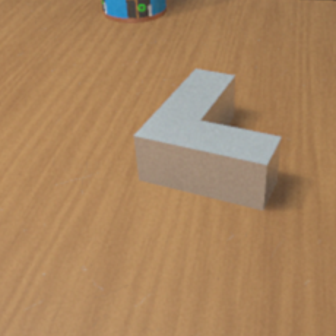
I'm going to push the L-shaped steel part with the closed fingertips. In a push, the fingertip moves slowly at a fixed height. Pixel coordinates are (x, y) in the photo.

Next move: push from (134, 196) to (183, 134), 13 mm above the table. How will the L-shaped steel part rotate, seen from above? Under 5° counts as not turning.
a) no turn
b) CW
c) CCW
b
